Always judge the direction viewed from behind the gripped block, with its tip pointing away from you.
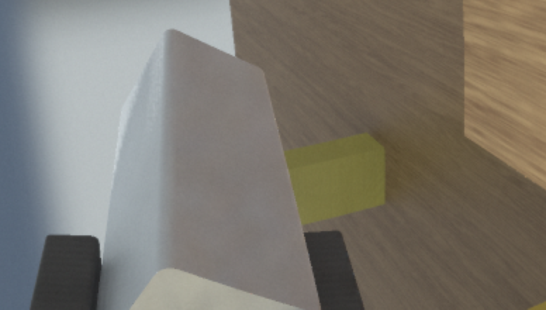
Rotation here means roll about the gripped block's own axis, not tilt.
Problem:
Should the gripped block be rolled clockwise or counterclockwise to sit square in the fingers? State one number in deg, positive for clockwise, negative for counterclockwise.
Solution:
-27
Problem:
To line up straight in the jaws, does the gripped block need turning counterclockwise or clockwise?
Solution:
counterclockwise
